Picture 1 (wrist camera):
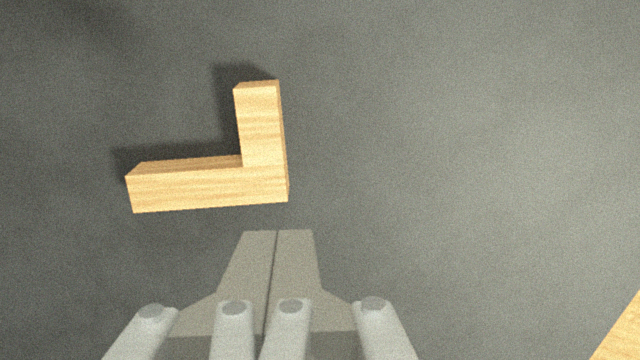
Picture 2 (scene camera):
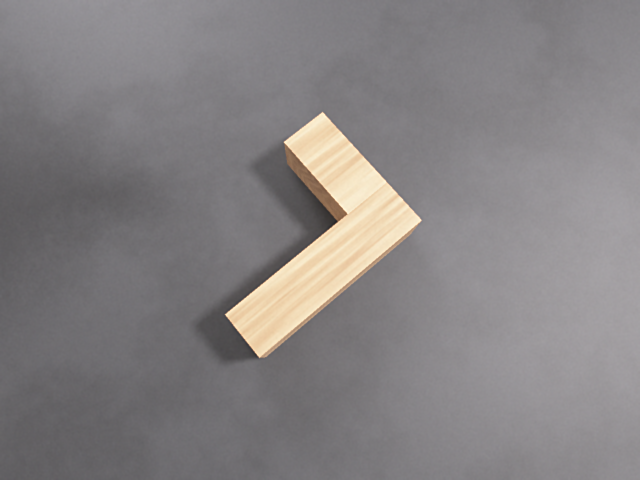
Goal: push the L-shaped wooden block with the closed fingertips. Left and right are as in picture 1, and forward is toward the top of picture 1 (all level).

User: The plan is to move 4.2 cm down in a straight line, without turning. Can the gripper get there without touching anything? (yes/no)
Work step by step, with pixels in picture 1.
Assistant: Path of the gripper's tip: [278, 249] to [286, 192]
Height above the table: 12.4 cm to 8.2 cm
Nothing is in the way.
Answer: yes
